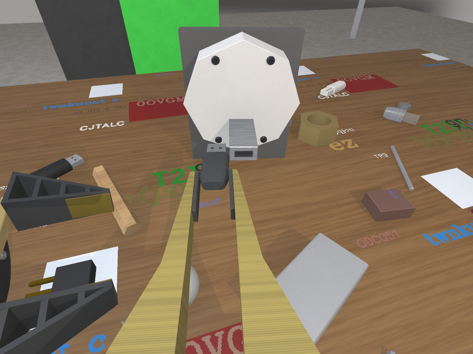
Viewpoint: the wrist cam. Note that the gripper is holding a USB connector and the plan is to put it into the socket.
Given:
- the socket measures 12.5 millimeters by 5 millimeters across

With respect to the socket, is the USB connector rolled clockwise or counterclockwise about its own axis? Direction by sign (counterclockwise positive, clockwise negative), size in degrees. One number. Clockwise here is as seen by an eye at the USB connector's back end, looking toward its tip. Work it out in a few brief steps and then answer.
Across its tip, its midline runs from [208, 146] to [226, 146]
Matched to the socket, that would run from [207, 146] to [226, 146]
So it's rolled about 2° counterclockwise
Final answer: 2
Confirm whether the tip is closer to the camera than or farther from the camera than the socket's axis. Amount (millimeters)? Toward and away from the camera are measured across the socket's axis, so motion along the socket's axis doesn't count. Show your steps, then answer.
Tip at [217, 146], socket at [243, 154]
Gap along the axis ≈ 1.4 mm
Pushed straight in, it lands at [217, 145]
Its miss has a component of 9.6 px closer to the camera
Scale that way ≈ 1.21 px/mm
Offset = 9.6 / 1.21 = 7.9 mm
Final answer: 7.9 mm closer
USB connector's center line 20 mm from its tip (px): [215, 163]
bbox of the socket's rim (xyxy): [234, 150, 252, 157]
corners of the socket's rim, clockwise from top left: [234, 151], [252, 150], [252, 156], [234, 157]
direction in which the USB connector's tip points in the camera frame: [-0.01, -0.62, 0.79]
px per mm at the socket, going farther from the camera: 1.2
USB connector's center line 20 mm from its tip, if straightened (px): [216, 164]
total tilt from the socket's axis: 3°
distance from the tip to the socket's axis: 19.6 mm
